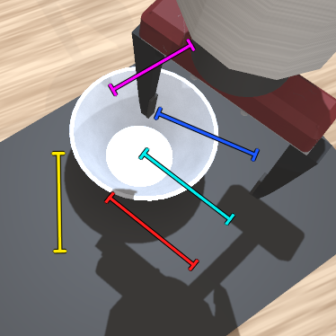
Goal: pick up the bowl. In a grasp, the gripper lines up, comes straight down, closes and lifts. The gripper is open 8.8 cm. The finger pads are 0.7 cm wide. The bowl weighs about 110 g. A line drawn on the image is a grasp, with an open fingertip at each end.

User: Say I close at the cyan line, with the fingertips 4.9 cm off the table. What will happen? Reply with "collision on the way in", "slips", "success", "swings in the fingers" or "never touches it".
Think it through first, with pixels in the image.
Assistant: Open fingertips: (143, 153) and (229, 219)
Way in: clear.
The fingers overlap it by 0.7 cm from their tips.
Width at the pads: 0.8 cm
Once gripped, the pads press on it about 20° from head-on.
Weight: about 110 g
Center of mass: (141, 145), 5.9 cm horizontally from the middle of where it's gripped
That's more twist than the pads can resist.
Answer: swings in the fingers
